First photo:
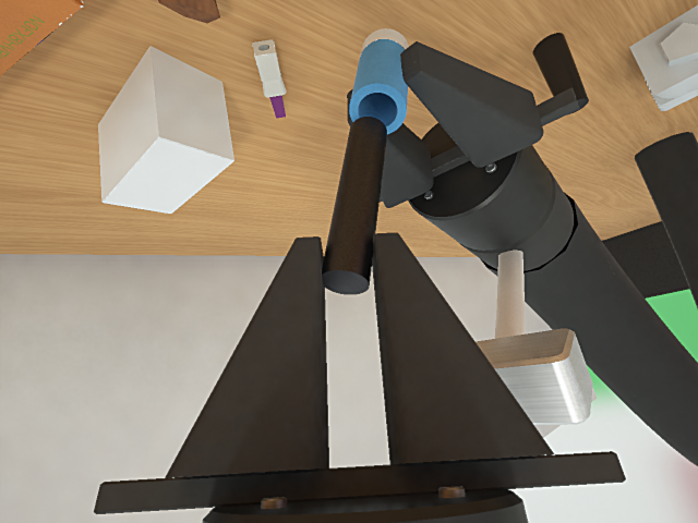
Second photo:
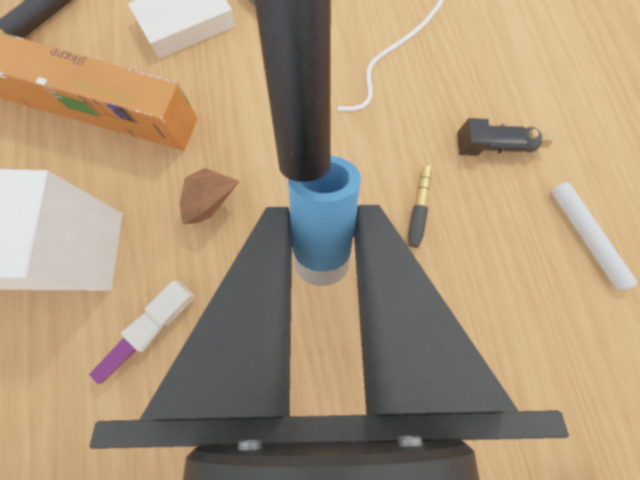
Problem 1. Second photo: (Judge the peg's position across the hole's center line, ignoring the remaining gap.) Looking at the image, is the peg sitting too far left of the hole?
Yes
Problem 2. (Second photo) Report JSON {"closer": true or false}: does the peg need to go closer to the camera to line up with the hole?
{"closer": false}
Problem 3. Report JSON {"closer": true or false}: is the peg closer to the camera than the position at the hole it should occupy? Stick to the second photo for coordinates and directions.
{"closer": true}
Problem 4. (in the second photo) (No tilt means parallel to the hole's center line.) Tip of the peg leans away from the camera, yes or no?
Yes
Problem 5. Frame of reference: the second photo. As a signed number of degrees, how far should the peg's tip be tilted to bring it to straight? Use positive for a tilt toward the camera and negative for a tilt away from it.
+1.7°
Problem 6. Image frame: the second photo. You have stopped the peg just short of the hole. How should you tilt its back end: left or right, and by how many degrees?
Right, 2.2°
